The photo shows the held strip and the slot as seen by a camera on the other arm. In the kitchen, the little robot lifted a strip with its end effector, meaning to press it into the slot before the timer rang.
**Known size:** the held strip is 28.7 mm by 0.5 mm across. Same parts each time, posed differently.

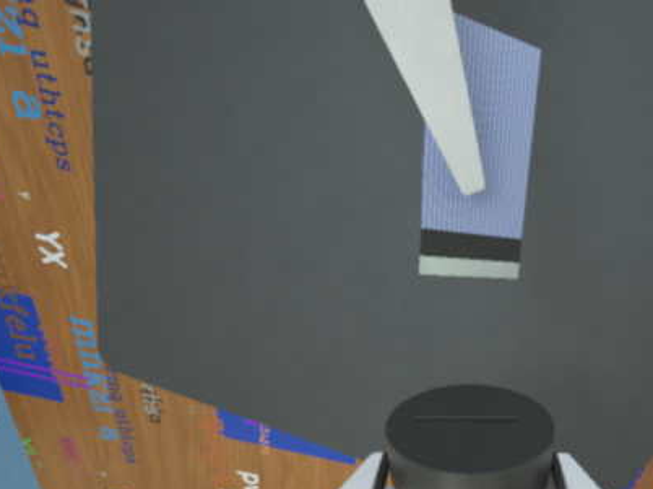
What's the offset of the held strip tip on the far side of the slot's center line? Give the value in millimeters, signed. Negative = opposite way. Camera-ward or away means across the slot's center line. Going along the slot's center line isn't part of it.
-2

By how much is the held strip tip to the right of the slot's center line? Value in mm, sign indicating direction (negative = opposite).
1

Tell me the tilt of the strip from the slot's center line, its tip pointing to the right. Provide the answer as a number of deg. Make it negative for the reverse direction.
-4.1
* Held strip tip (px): (471, 276)
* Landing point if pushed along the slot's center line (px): (471, 421)
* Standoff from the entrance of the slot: 42 mm

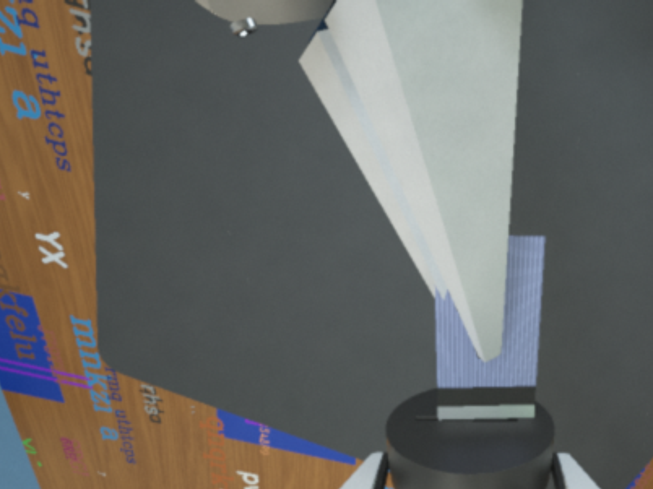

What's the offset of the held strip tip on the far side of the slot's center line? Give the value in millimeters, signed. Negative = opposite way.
0

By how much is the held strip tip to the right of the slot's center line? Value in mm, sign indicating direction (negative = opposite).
6

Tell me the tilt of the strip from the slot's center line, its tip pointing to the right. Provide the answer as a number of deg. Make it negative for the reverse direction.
0.0
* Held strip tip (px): (486, 418)
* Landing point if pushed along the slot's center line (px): (486, 419)
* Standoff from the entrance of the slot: 0 mm

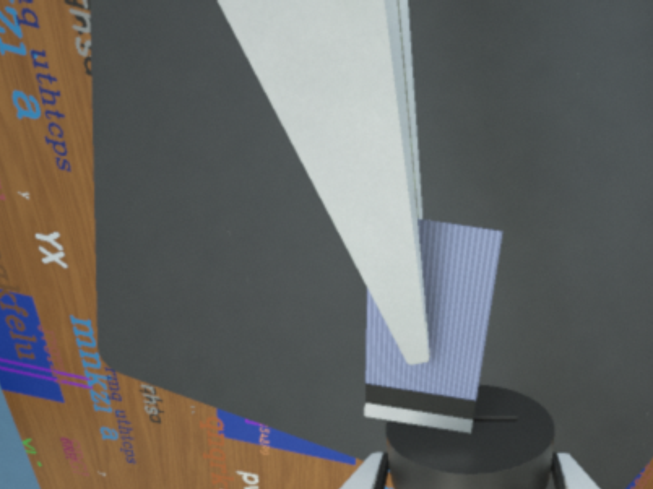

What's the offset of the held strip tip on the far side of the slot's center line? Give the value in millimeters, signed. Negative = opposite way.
-11

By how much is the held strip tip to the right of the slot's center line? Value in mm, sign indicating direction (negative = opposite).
-14

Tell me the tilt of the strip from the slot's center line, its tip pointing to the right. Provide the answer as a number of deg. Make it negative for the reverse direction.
-7.4
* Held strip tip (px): (417, 424)
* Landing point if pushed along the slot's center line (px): (418, 440)
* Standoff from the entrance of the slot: 5 mm

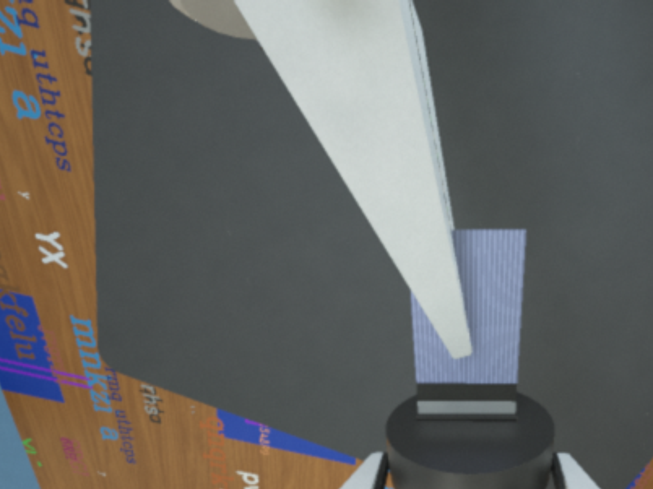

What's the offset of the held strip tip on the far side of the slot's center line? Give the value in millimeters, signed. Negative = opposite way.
0

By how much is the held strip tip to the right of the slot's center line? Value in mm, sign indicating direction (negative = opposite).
0

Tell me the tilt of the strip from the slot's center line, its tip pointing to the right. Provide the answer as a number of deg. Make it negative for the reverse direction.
0.0
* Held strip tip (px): (466, 412)
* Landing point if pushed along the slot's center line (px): (466, 419)
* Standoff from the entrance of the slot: 2 mm
